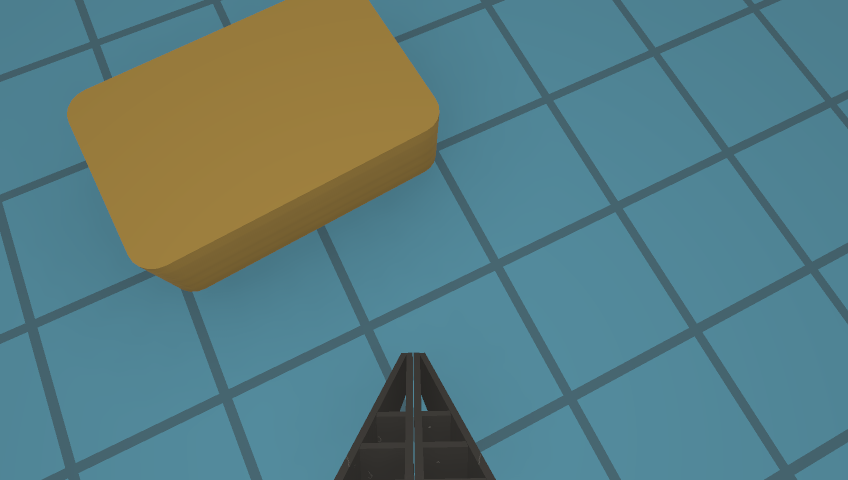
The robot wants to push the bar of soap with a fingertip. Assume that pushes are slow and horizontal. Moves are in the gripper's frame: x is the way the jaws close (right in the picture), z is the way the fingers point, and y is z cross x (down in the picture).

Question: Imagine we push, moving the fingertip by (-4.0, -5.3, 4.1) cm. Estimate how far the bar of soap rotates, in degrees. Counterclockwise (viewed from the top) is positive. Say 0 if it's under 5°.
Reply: 0

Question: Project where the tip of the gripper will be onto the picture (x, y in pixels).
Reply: (276, 143)
